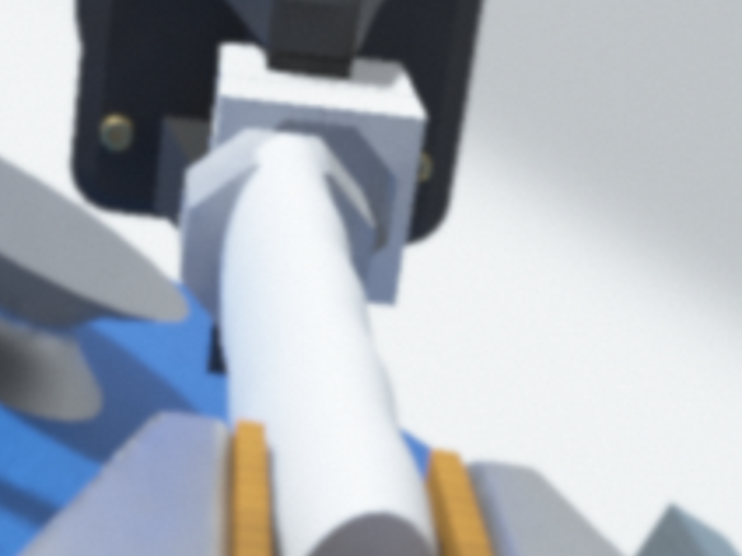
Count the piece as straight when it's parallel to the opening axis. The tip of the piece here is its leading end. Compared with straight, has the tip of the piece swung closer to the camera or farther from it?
closer

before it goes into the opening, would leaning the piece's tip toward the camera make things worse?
yes

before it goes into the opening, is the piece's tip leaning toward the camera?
yes

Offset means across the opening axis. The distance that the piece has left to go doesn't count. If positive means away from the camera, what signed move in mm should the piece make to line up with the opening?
+3.4 mm

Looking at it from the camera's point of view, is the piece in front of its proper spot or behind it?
front

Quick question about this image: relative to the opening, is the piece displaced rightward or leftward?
It's displaced leftward.

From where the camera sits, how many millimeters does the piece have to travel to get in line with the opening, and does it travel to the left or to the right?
3.9 mm, to the right

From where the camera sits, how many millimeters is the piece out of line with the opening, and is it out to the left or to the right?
3.9 mm, to the left

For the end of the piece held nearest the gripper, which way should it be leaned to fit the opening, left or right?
left
